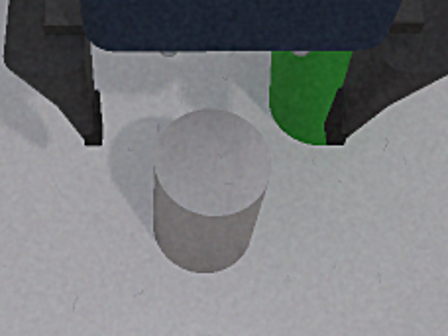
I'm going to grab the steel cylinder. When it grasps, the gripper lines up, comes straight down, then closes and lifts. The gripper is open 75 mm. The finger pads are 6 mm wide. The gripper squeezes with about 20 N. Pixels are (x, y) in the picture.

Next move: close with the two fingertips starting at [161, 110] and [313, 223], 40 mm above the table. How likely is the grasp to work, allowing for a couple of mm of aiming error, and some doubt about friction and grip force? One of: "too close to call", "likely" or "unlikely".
too close to call
